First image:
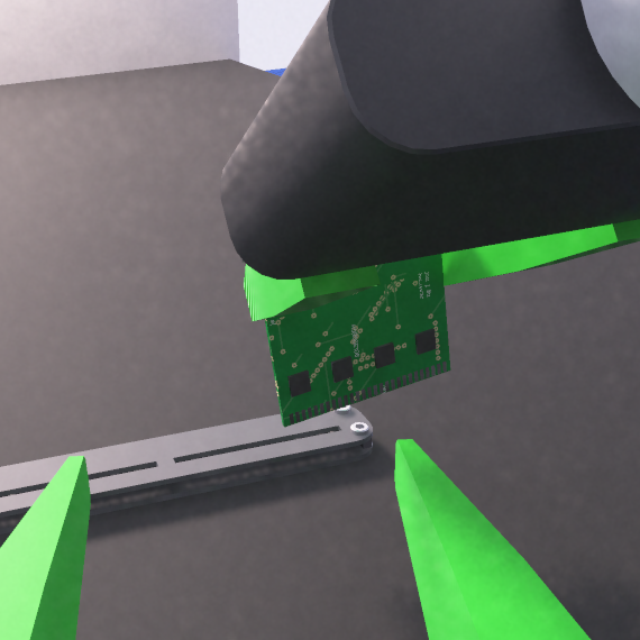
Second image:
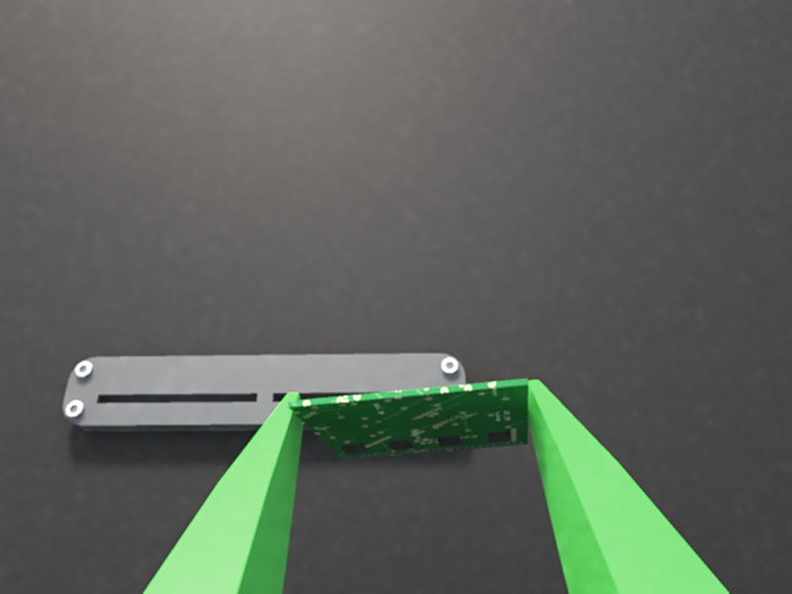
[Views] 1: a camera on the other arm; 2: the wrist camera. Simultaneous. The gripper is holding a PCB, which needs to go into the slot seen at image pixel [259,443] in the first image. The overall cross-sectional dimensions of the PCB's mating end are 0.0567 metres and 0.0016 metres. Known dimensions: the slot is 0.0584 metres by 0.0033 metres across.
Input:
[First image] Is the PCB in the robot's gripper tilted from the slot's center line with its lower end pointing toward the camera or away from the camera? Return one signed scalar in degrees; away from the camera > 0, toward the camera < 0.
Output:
3
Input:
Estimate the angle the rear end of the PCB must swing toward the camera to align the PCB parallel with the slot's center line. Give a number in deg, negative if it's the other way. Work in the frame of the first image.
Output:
-3
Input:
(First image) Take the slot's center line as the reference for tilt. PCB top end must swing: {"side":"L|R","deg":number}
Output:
{"side":"R","deg":7}
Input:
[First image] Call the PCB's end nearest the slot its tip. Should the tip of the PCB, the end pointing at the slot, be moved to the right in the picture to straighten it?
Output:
No
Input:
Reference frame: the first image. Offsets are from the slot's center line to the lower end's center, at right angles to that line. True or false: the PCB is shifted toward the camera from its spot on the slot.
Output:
True
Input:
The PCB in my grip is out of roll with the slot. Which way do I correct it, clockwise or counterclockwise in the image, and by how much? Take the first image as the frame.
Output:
Clockwise, by 3°.
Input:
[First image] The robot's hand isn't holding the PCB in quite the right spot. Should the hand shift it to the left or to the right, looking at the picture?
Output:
It should shift it to the left.
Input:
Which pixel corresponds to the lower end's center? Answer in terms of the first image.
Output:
[368, 397]
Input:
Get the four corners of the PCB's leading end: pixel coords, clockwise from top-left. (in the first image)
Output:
[285, 424], [445, 369], [448, 371], [287, 426]
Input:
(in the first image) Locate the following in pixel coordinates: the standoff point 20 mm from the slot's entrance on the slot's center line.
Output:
[257, 390]
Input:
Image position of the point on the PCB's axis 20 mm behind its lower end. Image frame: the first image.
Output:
[361, 340]
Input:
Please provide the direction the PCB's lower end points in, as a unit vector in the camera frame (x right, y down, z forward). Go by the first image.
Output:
[0.17, 0.88, 0.44]
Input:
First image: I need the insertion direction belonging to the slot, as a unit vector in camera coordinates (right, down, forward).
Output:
[0.05, 0.91, 0.40]
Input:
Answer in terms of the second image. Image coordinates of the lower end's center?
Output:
[433, 449]
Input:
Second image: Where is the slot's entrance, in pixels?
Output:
[353, 396]
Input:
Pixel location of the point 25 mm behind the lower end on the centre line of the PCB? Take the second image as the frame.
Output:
[422, 427]
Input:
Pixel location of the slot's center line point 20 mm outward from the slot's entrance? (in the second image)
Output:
[347, 377]
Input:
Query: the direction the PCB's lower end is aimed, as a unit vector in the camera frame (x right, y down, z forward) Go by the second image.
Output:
[0.17, 0.44, 0.88]
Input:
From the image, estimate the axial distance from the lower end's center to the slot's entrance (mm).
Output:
25.0
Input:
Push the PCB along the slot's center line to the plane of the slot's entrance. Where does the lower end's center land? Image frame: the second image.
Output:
[432, 468]
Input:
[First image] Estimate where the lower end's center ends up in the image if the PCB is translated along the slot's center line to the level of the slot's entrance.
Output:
[366, 466]
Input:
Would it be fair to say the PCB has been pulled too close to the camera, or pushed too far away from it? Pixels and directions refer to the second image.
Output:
pulled
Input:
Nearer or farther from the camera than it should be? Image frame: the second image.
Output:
nearer
